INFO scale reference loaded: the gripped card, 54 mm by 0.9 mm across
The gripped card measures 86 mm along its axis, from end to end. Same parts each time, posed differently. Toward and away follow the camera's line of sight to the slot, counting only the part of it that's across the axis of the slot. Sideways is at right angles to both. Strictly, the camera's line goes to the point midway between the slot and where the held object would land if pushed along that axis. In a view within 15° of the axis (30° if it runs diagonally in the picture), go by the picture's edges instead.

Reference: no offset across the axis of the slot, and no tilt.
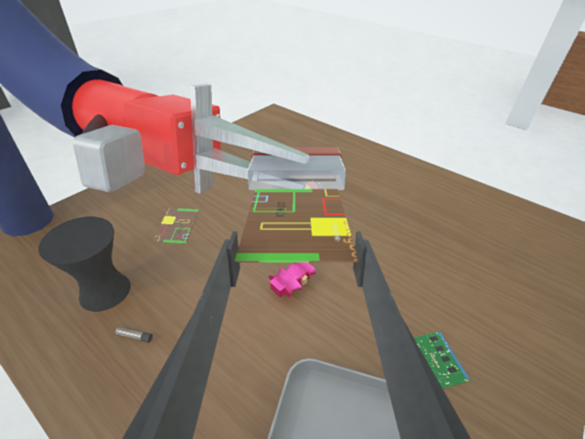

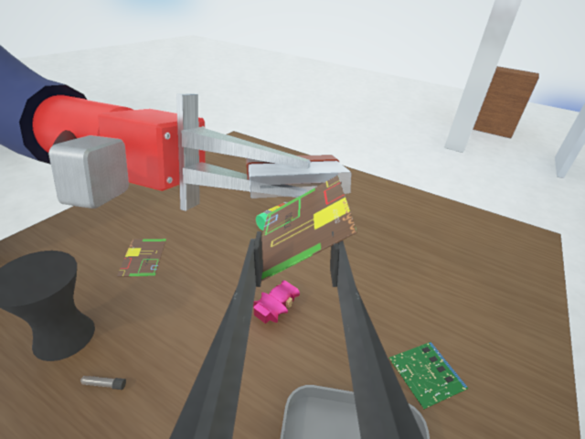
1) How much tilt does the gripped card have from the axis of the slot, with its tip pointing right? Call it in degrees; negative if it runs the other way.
9
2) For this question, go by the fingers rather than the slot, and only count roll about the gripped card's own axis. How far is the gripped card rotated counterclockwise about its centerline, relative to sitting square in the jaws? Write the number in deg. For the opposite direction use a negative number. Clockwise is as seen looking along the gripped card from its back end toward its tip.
31
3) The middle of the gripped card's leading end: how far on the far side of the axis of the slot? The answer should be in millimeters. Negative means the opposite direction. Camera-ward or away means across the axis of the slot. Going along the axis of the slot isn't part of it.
5
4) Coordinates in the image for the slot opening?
(301, 185)
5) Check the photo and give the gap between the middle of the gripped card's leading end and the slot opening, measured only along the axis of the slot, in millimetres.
4 mm

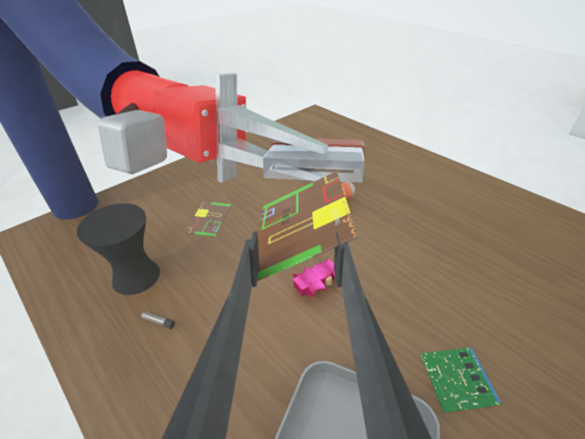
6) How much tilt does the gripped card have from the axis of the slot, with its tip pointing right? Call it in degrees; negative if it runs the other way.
-8
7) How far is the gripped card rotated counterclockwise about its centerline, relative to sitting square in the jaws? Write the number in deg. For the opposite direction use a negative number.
28
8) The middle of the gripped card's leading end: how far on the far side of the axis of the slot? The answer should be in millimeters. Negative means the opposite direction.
11
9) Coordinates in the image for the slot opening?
(312, 170)
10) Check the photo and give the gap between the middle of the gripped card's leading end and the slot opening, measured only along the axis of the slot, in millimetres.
13 mm

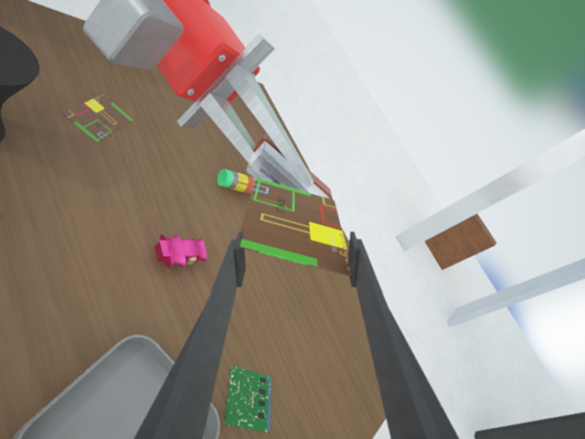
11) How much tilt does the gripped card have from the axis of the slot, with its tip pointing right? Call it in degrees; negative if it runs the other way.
0
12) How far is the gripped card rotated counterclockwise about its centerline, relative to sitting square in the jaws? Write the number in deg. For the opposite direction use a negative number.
-17
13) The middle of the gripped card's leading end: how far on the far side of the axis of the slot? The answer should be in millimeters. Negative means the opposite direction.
-6
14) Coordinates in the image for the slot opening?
(292, 196)
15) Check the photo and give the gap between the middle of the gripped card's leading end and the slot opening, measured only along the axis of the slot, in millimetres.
2 mm

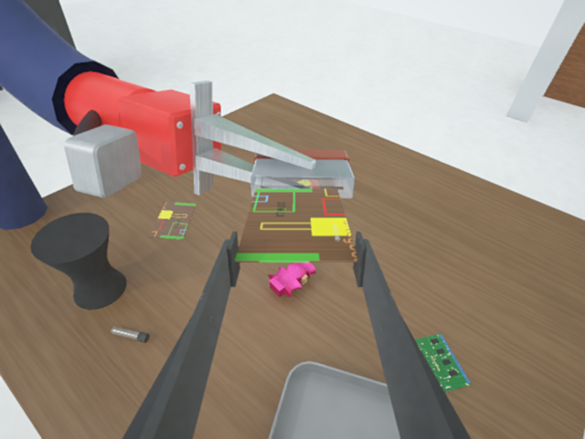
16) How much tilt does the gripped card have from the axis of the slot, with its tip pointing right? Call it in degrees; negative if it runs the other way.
0
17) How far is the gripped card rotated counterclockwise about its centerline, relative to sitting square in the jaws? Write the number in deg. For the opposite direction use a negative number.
0
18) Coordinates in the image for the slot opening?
(302, 187)
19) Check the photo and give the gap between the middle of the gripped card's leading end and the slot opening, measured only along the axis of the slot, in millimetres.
3 mm

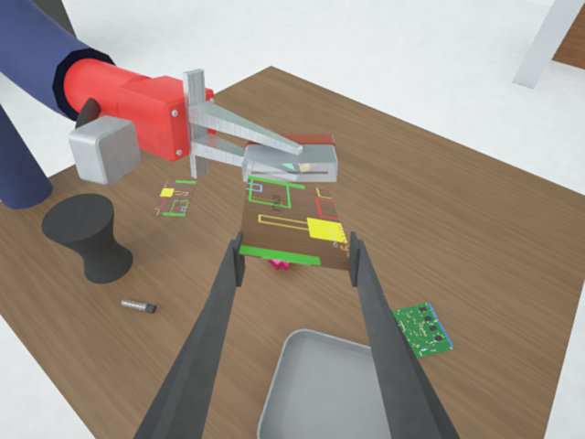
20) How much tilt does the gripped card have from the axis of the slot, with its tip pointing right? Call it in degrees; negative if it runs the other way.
-4
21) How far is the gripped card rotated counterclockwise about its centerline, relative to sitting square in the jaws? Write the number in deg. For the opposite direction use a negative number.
-13
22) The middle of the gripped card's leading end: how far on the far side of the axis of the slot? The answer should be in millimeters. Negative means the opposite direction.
-4
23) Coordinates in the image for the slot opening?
(289, 172)
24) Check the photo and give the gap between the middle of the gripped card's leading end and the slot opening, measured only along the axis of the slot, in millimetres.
25 mm

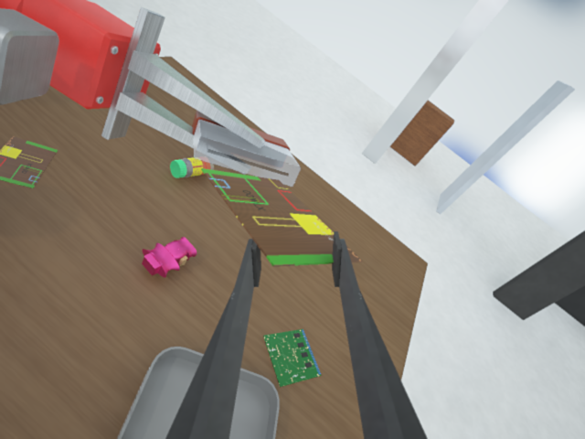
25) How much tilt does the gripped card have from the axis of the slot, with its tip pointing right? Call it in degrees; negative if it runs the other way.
-14
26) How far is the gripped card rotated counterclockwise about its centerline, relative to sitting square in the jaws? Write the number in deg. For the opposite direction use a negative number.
-26
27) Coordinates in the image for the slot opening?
(250, 163)
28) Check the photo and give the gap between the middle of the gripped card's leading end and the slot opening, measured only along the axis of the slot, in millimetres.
15 mm

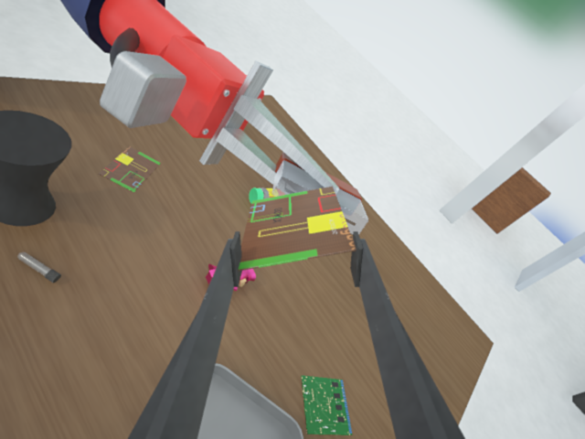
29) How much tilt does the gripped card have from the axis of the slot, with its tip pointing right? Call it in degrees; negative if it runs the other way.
-2
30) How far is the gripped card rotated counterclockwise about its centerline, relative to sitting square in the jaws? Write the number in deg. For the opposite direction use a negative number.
11
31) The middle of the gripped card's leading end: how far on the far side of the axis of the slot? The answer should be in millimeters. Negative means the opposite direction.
-13
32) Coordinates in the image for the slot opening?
(321, 207)
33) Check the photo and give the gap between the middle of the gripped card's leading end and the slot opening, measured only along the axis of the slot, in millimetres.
3 mm
